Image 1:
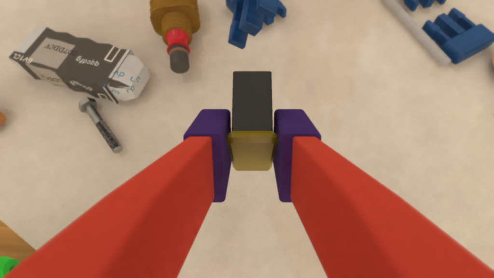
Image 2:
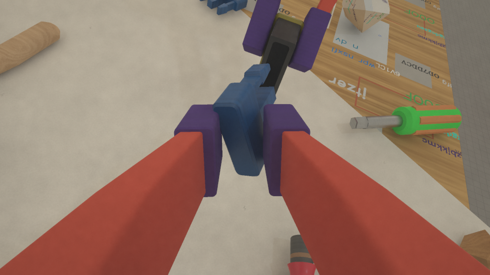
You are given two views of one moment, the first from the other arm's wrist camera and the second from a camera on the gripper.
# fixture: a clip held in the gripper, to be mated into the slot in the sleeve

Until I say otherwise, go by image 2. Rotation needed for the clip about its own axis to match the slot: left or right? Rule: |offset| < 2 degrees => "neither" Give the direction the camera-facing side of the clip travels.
Right
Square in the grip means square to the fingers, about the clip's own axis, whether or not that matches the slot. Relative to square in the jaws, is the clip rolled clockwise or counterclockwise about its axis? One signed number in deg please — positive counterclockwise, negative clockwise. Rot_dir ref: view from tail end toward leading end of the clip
15
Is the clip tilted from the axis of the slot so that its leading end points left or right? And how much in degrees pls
Right, 8 degrees
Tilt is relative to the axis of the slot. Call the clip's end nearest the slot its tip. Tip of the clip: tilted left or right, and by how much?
Right by 8°
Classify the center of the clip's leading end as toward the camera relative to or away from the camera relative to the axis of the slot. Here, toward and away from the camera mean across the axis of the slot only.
Toward
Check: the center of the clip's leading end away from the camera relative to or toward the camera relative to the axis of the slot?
Toward
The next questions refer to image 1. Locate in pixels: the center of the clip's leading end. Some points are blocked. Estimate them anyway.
(250, 29)
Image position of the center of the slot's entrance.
(252, 96)
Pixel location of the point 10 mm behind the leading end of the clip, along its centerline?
(253, 10)
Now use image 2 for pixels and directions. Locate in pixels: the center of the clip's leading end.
(267, 92)
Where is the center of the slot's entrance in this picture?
(272, 70)
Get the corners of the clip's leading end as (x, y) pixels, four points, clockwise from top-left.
(252, 64), (269, 63), (280, 117), (265, 117)
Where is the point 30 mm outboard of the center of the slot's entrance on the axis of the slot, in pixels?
(260, 105)
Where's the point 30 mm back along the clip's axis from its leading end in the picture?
(242, 134)
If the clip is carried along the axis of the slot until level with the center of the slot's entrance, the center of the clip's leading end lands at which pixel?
(277, 61)
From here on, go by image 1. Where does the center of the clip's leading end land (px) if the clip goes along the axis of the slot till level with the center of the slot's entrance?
(249, 88)
